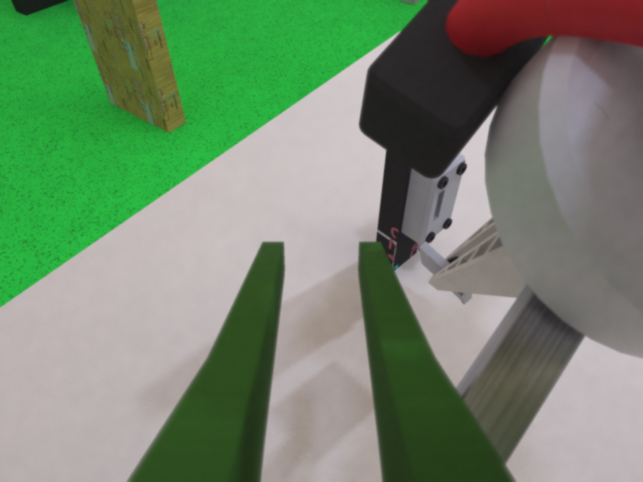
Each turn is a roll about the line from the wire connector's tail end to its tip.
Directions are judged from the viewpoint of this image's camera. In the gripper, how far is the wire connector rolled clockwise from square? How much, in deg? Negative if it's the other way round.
-0.8
